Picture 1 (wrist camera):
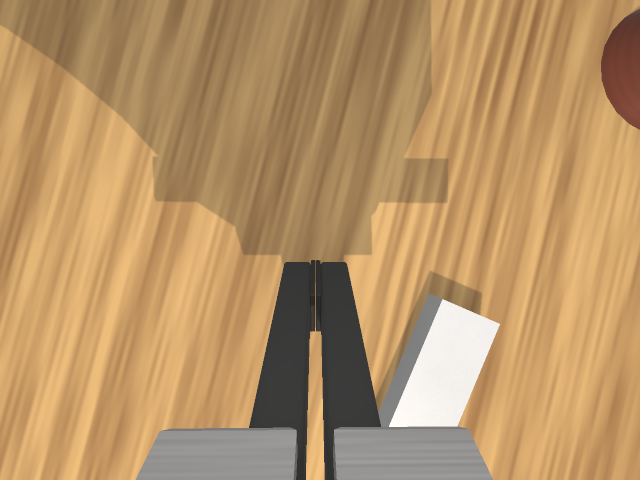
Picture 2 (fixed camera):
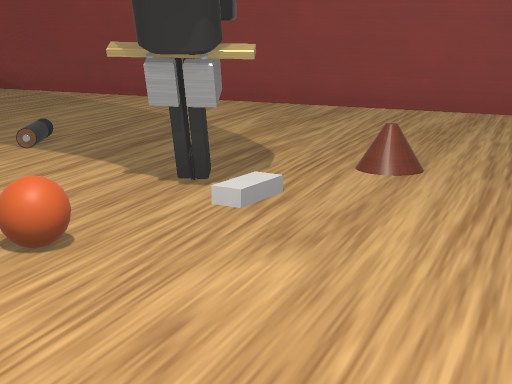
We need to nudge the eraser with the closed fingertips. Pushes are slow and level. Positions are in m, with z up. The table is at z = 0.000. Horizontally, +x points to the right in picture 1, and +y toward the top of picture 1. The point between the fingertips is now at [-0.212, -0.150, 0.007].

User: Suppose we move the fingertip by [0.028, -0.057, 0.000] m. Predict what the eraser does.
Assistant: It slides, and turns counterclockwise by about 25° (seen from above).

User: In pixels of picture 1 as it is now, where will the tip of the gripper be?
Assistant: [392, 436]

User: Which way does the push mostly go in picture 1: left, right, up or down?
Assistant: down

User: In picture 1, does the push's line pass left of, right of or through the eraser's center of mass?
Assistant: Left of it
